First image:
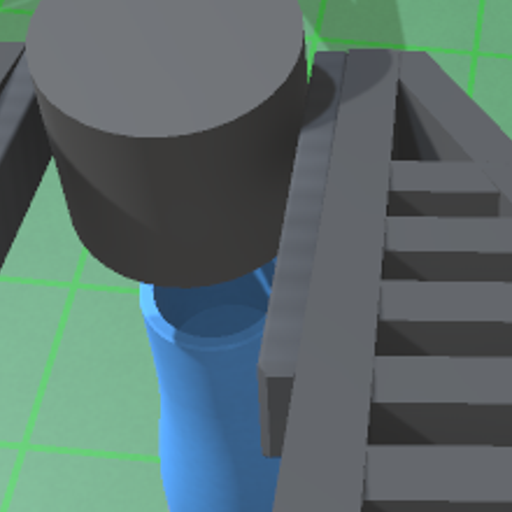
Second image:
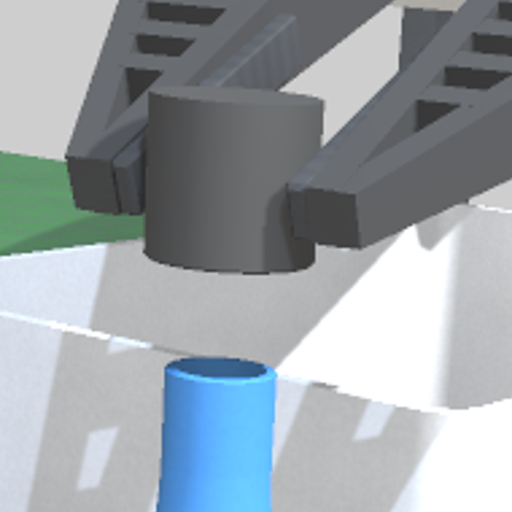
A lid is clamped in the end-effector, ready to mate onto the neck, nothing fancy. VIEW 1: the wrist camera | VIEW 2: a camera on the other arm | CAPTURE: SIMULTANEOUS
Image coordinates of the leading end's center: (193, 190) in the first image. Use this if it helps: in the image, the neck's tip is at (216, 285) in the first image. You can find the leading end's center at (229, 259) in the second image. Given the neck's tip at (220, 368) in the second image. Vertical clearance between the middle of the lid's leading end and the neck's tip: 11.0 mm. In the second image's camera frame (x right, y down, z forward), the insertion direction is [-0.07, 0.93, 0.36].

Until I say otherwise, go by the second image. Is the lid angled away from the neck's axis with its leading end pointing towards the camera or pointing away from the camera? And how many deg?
0 degrees
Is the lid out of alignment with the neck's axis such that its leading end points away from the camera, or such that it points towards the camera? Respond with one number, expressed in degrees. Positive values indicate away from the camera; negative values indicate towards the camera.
0
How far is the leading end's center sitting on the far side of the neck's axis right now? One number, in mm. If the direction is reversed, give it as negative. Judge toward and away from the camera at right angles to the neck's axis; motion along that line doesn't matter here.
-0.5
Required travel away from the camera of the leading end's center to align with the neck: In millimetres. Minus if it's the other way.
0.5
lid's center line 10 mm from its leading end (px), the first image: (176, 94)
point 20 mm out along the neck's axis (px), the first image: (185, 108)
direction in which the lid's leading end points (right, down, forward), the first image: [-0.05, 0.62, 0.78]
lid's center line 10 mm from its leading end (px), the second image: (234, 156)
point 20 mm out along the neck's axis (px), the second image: (230, 166)
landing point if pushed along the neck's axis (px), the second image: (223, 369)
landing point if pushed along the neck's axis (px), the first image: (210, 282)
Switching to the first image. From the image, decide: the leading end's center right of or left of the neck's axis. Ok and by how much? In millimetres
0.4 mm left
